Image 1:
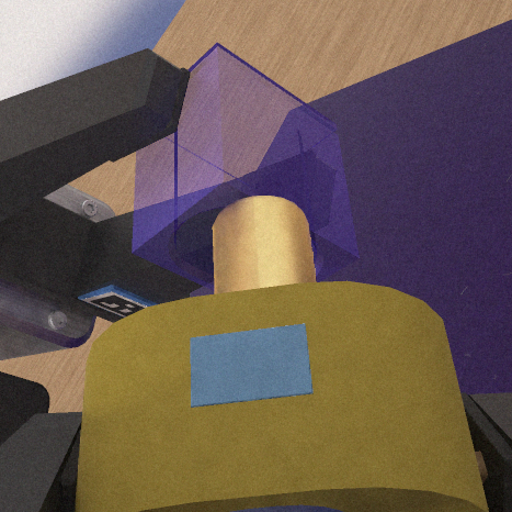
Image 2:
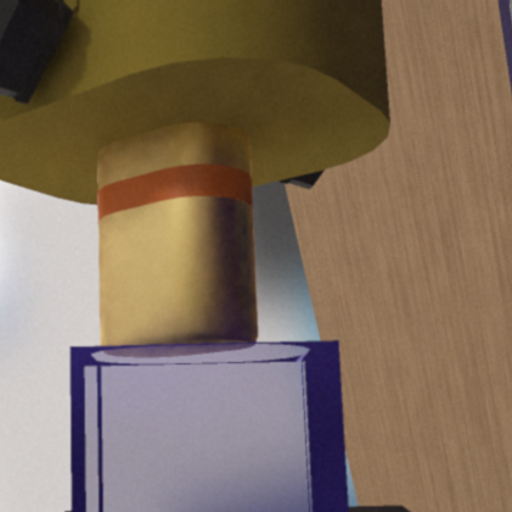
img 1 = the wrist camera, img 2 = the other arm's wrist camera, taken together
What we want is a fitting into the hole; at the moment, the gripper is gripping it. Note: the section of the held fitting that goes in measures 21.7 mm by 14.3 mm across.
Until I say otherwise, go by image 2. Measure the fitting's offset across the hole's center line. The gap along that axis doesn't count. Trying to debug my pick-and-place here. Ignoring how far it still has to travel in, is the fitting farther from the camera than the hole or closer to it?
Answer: Farther
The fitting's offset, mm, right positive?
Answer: -2.6 mm
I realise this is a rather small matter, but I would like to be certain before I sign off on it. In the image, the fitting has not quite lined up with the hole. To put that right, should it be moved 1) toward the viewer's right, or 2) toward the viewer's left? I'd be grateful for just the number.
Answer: 1
